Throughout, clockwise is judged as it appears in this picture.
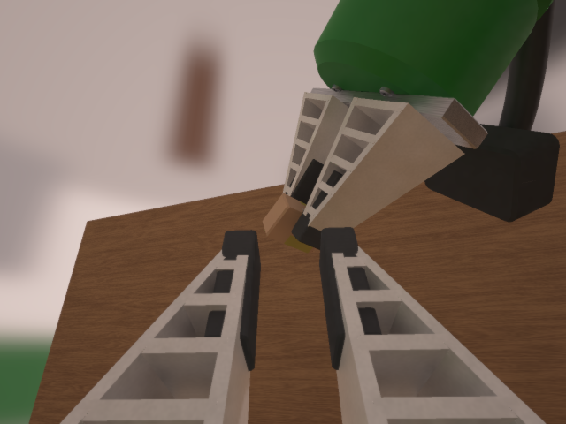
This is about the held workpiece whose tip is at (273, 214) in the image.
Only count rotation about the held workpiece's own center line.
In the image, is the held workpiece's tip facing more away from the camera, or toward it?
Toward
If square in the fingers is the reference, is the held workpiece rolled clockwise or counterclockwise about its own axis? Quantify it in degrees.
Clockwise, 12°
